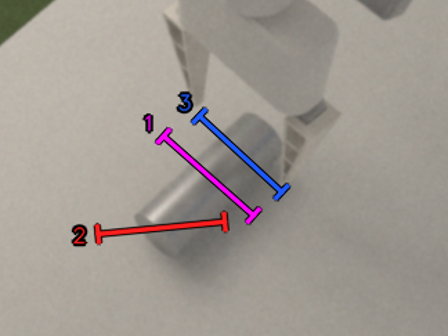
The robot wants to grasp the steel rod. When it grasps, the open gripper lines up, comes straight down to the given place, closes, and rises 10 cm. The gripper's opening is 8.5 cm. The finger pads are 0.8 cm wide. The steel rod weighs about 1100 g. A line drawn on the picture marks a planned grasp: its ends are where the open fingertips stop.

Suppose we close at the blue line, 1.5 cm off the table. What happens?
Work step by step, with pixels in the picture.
Open fingertips: [199, 116] and [281, 192]
Way in: clear.
The fingers overlap it by 2.6 cm from their tips.
Width at the pads: 4.1 cm
Once gripped, the pads press on it about 5° from head-on.
Weight: about 1100 g
Center of mass: [210, 184], 3.4 cm horizontally from the middle of where it's gripped
That's more twist than the pads can resist.
Answer: It swings in the fingers, since they grip too far from its center of mass.
